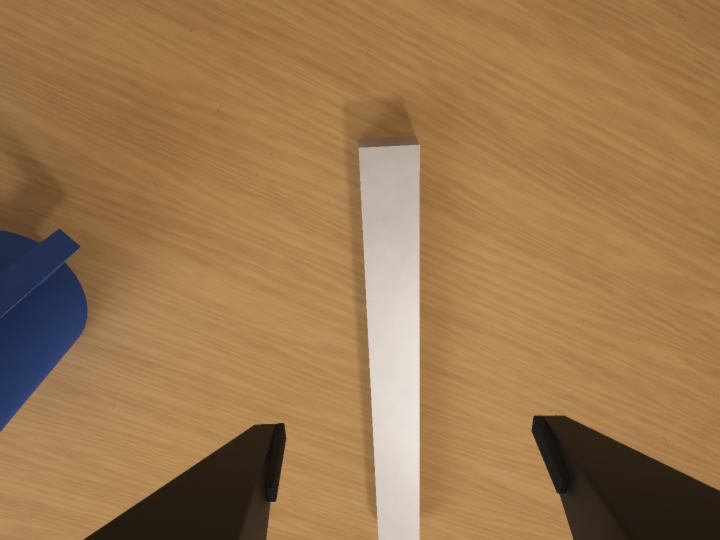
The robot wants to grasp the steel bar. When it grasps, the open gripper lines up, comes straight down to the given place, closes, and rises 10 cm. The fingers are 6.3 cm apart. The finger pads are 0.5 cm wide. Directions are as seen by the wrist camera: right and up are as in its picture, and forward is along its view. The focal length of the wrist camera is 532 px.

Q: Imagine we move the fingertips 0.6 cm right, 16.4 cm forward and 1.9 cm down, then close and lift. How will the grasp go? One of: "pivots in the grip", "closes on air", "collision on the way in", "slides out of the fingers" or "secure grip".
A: secure grip

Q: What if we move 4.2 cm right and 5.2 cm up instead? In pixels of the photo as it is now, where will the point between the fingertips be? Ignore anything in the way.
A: [572, 221]

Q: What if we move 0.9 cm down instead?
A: [407, 461]

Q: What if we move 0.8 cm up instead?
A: [408, 393]

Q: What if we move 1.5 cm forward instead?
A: [403, 411]
